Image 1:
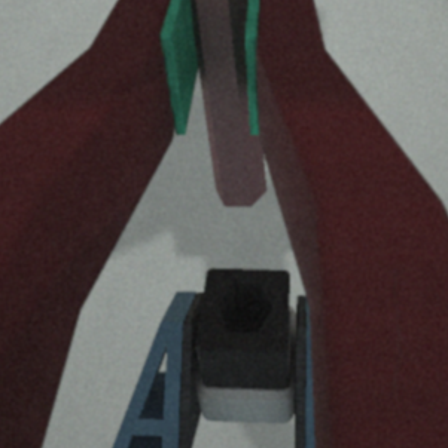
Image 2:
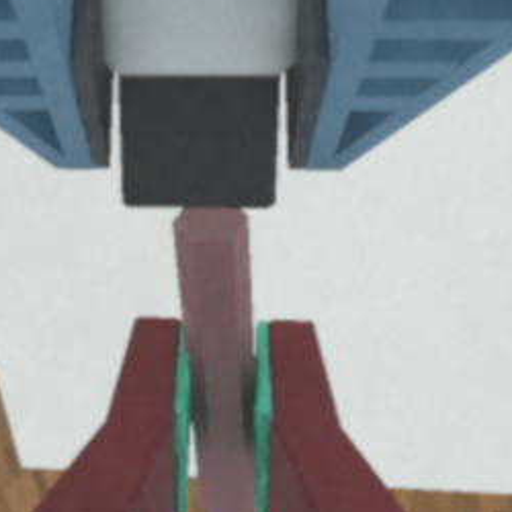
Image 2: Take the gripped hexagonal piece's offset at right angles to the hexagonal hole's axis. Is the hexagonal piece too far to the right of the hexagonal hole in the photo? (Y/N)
Y
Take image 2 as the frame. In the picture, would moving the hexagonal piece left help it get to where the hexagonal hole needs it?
Yes
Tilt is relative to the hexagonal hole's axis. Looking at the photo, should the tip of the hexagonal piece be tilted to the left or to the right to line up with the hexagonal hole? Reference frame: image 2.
To the right.
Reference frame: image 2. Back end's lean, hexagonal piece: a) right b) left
a
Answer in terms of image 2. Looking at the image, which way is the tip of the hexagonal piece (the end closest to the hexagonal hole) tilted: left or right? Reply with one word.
left
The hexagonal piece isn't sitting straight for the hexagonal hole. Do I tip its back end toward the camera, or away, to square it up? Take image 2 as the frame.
Toward
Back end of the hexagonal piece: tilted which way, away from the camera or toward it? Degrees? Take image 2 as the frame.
Away from the camera, 10°
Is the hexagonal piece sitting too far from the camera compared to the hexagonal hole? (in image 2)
Yes
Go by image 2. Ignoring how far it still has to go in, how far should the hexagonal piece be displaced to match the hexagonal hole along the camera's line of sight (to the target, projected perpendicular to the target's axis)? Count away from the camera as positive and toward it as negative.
-16.1 mm
